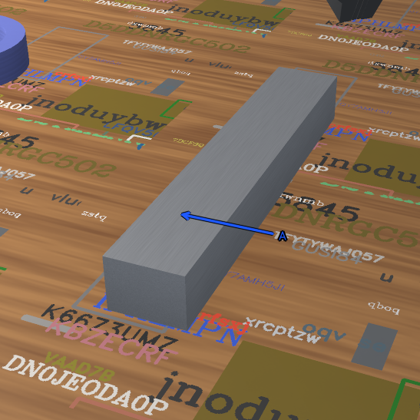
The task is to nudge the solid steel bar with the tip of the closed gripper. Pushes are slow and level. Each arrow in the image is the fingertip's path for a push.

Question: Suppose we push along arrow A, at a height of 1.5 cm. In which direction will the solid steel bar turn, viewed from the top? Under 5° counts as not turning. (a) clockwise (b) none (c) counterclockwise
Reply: a

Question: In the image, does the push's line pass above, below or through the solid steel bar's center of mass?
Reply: Below it

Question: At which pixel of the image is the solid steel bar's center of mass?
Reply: [241, 173]

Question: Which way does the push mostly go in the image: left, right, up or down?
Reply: left

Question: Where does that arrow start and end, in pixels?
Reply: From [272, 233] to [182, 214]
